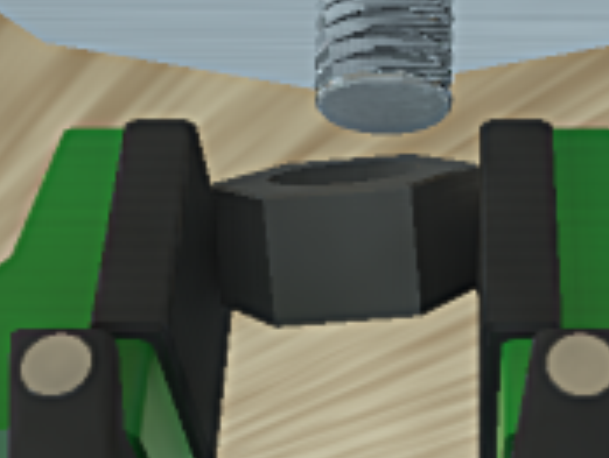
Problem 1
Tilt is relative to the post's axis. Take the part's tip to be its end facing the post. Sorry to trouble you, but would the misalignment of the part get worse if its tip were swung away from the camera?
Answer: No

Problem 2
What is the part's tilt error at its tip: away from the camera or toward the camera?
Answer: The tip is off by 29.4° toward the camera.

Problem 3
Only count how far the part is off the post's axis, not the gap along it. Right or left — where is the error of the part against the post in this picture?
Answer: Left

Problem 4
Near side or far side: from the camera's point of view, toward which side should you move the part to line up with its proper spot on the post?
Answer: Far side

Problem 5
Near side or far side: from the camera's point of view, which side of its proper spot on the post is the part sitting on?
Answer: Near side

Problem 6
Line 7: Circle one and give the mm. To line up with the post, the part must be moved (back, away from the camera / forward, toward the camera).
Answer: Back, away from the camera, 1.6 mm

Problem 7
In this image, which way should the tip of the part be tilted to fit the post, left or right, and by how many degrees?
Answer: Right, 6.3 degrees
